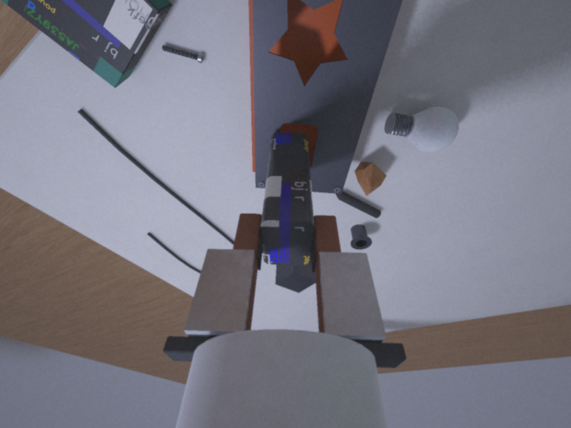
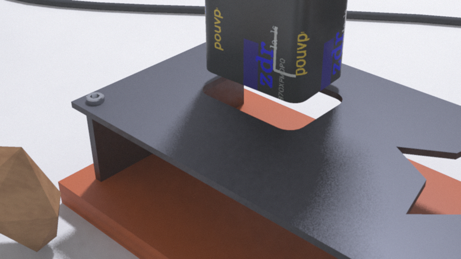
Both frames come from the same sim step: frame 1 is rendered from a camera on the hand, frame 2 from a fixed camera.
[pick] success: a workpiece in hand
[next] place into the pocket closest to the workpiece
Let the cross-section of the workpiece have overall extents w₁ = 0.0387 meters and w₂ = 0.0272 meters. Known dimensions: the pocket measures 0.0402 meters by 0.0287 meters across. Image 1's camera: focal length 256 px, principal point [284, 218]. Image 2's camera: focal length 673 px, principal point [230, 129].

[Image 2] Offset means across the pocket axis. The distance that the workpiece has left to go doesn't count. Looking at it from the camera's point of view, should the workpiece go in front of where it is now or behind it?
front
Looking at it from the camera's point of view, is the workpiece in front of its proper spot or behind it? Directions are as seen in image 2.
behind
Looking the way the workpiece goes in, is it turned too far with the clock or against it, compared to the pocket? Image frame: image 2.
Against it
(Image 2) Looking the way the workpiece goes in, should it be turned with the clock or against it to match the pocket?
With it
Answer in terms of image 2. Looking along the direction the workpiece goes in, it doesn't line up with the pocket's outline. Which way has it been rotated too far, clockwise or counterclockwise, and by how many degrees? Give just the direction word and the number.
counterclockwise 4
